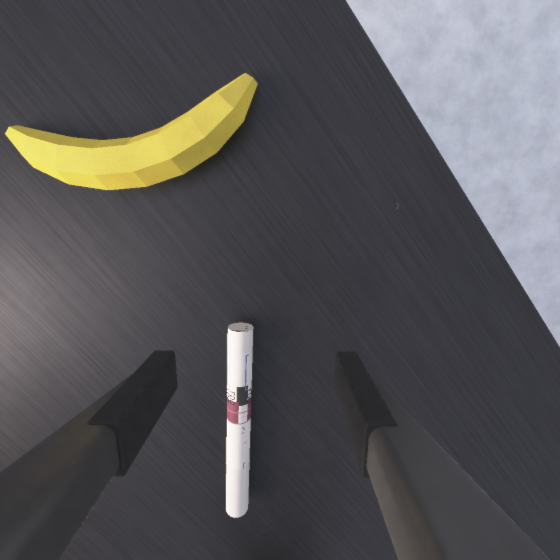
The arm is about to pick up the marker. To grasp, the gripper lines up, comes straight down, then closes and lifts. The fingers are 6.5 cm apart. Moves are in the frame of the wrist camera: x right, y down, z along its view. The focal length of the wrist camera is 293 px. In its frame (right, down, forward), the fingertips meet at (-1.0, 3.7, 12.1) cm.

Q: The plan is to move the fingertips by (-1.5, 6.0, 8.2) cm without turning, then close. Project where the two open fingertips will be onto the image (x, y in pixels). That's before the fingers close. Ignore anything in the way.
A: (197, 420) and (291, 420)

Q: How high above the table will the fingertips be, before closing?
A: 0.5 cm

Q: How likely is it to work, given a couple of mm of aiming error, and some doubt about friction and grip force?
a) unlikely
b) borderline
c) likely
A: c

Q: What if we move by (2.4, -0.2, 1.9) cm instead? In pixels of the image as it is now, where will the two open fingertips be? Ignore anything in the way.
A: (242, 354) and (378, 355)

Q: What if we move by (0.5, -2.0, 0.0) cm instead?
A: (188, 321) and (346, 321)

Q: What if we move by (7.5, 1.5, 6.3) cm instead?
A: (331, 363) and (435, 364)
